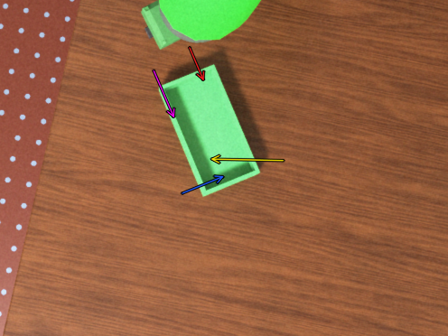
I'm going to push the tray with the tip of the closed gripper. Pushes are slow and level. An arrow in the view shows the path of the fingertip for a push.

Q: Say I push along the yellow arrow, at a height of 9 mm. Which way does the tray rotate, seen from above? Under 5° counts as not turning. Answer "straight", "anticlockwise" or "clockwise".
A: clockwise
